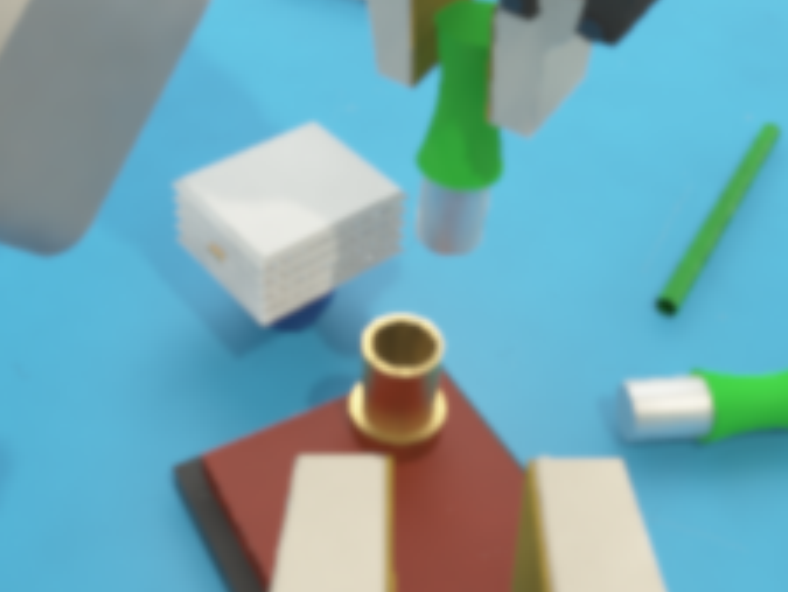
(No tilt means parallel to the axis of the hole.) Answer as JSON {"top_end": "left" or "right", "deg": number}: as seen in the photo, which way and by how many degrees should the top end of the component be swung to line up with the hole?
{"top_end": "left", "deg": 2}
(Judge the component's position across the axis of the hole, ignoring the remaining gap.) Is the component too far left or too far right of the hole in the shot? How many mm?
Right, 7.5 mm
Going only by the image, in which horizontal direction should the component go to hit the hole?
Leftward
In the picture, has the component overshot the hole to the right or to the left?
It has overshot to the right.
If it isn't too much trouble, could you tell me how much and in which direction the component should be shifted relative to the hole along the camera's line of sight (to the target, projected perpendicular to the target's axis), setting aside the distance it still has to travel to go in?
11.8 mm toward the camera
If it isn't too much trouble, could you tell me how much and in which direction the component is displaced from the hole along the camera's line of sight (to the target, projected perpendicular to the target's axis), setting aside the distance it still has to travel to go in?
11.8 mm away from the camera
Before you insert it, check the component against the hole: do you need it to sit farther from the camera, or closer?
Closer
